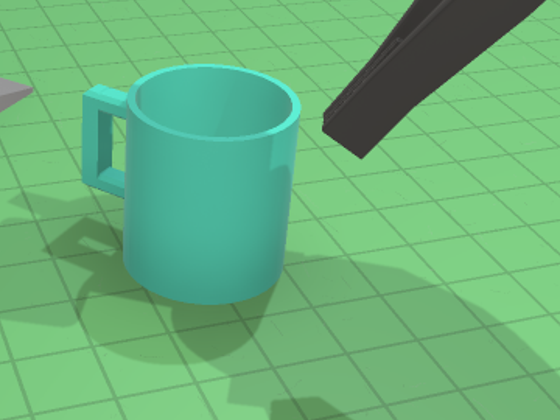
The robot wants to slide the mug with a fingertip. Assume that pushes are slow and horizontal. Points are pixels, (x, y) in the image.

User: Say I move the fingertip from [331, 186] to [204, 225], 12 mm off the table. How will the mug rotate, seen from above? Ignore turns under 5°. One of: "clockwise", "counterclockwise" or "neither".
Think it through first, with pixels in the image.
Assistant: In the image, it goes mostly left.
The center of mass is at [195, 188]. Projected to the push's height, it's at [193, 229].
The push's line passes through the center of mass.
Pushing left, through the center of mass, slides it with almost no turn.
Answer: neither
